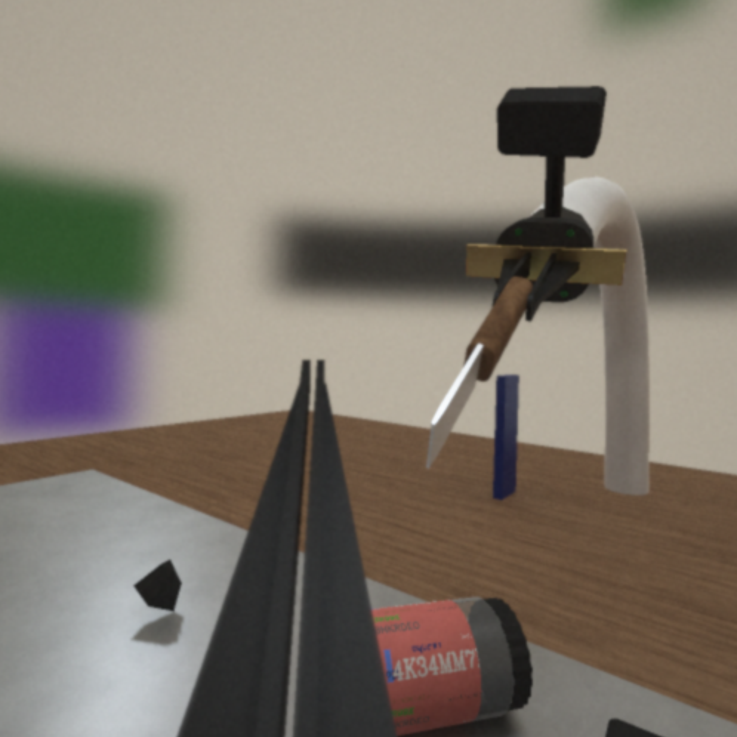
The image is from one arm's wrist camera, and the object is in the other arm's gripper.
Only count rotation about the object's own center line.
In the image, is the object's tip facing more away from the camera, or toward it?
Toward
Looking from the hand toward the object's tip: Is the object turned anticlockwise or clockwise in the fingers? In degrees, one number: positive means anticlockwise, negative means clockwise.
9
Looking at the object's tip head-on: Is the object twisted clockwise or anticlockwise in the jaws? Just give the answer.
Clockwise
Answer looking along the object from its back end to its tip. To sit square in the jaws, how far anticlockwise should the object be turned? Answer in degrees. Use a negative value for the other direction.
-9
